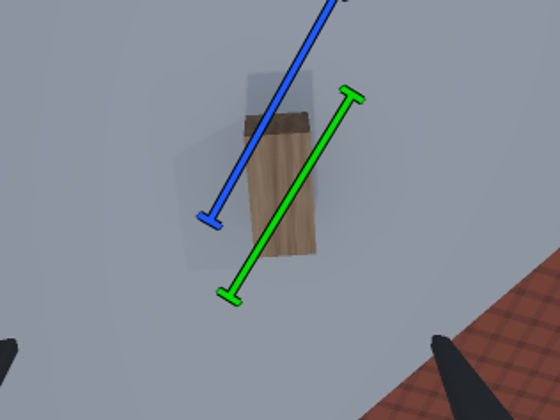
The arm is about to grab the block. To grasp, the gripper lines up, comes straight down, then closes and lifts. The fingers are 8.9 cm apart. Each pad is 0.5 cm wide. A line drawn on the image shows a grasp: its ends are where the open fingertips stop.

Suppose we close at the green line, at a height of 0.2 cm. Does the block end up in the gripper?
No.
